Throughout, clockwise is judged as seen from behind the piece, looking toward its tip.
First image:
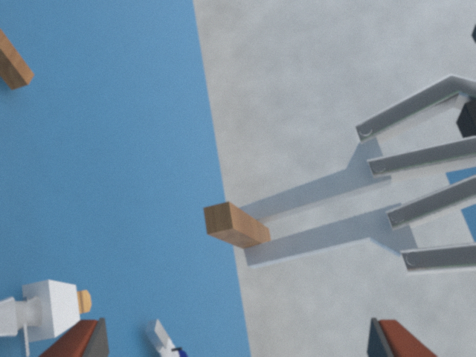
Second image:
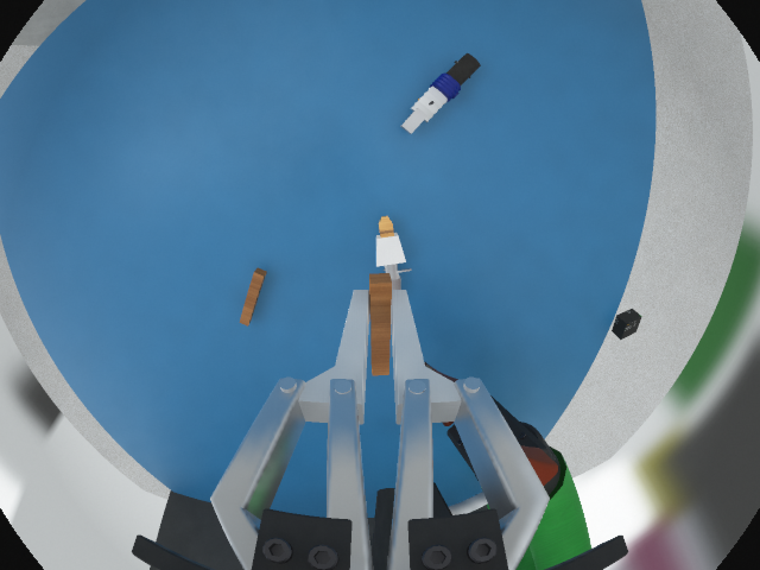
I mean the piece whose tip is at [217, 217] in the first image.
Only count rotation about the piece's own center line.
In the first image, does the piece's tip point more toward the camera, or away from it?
Toward
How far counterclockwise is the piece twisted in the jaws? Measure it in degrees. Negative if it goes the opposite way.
+4.4
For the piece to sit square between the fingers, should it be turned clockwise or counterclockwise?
Clockwise
